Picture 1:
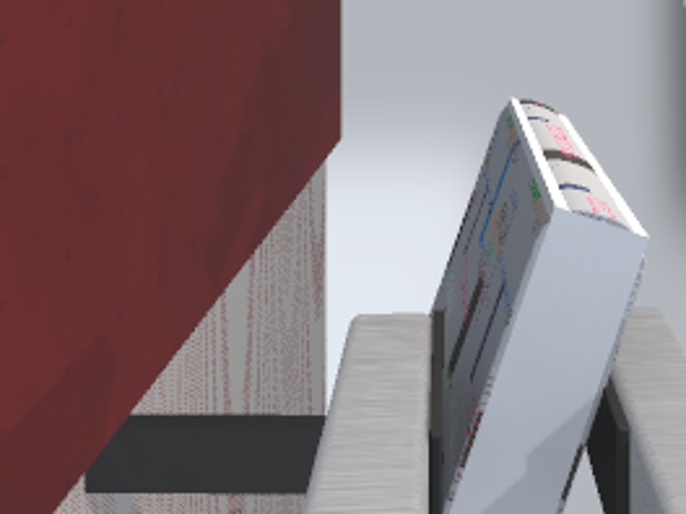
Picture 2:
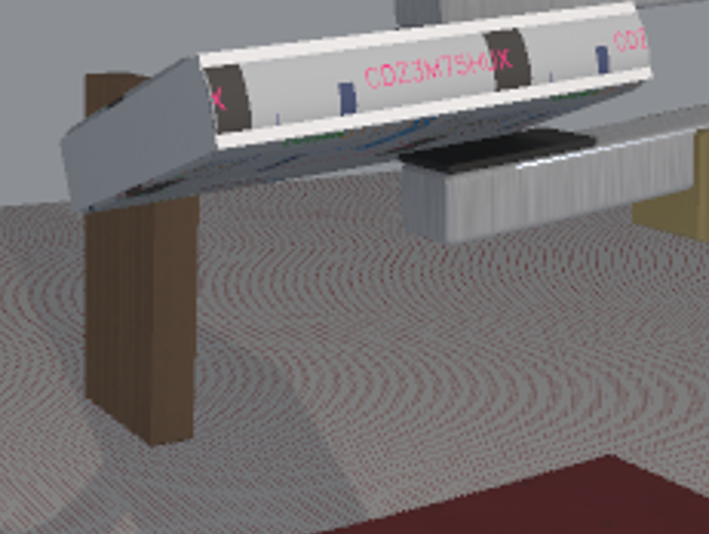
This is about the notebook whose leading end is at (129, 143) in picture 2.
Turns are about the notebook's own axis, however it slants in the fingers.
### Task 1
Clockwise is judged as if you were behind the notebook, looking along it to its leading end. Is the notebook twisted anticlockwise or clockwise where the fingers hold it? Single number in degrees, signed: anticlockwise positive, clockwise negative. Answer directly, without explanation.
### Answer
-19.4
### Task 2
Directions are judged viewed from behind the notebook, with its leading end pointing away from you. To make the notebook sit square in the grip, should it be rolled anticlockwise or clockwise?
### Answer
anticlockwise
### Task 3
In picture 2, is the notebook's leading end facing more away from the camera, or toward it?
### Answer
toward
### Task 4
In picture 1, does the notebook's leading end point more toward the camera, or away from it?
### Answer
away
